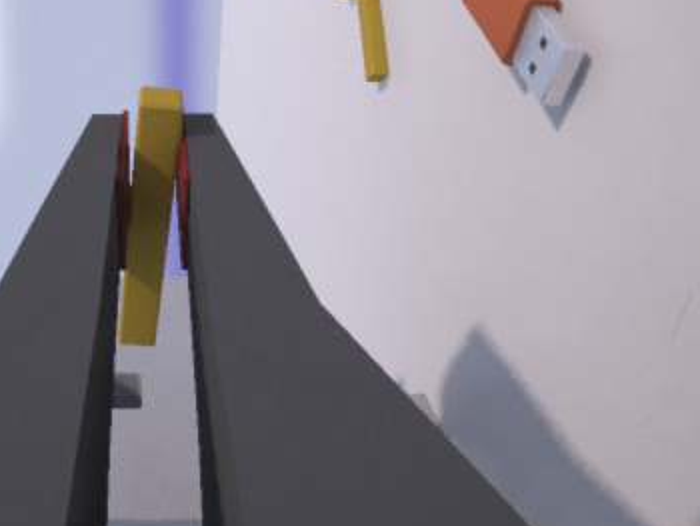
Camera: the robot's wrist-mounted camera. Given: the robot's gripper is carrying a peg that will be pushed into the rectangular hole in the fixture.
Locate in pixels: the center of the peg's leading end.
(137, 331)
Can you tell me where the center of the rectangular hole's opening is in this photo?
(122, 390)
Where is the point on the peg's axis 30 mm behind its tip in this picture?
(156, 145)
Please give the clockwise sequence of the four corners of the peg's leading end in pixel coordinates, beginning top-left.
(122, 316), (152, 318), (152, 346), (121, 344)
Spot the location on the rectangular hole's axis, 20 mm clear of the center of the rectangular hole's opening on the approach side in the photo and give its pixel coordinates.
(118, 294)
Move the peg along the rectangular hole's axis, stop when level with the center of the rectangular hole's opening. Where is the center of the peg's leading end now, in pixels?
(138, 394)
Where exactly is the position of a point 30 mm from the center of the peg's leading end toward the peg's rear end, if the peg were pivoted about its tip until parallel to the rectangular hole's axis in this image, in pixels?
(132, 145)
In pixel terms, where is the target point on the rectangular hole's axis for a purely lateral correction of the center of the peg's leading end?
(119, 328)
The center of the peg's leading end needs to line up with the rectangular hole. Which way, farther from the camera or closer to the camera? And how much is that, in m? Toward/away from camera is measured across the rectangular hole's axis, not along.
farther, 0.0008 m
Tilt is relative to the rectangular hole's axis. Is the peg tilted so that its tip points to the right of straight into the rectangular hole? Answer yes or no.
no
